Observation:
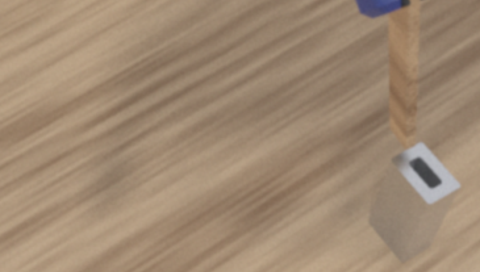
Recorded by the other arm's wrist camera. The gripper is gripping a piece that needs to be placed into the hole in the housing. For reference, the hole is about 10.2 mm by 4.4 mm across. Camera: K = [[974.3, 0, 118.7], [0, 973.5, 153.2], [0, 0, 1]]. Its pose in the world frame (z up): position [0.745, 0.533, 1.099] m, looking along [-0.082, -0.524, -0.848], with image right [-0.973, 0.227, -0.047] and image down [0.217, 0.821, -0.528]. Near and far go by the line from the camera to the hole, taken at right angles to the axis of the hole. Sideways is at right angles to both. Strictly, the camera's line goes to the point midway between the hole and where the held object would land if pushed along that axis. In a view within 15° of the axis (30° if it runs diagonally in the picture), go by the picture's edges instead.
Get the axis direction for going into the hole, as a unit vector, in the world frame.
[0.00, 0.00, -1.00]
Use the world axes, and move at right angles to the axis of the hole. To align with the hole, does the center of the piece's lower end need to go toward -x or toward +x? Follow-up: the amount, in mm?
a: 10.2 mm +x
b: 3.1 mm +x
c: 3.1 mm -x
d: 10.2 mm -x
c
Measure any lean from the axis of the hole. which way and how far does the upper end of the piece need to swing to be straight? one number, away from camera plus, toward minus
+6°
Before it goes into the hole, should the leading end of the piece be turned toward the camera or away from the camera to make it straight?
toward
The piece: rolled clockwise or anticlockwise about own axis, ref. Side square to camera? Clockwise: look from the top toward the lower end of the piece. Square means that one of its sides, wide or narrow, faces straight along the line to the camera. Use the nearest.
anticlockwise
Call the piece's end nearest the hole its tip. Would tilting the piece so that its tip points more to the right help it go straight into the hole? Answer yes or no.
no
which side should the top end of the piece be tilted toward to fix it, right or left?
right
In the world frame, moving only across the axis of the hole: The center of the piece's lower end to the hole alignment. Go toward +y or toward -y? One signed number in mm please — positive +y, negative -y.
10.7
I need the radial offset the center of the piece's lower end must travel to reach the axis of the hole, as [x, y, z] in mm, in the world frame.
[-3.1, 10.7, 0.0]
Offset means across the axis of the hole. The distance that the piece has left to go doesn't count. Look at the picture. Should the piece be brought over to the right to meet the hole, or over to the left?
right
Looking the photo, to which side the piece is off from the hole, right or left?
Left
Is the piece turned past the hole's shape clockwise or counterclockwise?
clockwise
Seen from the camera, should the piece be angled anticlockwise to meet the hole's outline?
Yes
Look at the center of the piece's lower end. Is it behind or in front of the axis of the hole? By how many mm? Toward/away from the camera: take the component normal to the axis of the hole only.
6.3 mm behind
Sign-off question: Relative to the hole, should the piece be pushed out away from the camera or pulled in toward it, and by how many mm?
In toward the camera, 6.3 mm
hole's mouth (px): (425, 172)
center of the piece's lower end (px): (402, 136)
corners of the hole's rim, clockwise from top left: (407, 162), (419, 155), (443, 182), (430, 190)
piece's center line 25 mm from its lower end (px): (403, 86)
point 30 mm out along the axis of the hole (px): (451, 110)
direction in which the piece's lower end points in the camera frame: [0.24, 0.49, 0.84]
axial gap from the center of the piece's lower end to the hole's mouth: 3.7 mm
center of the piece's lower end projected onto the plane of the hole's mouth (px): (399, 143)
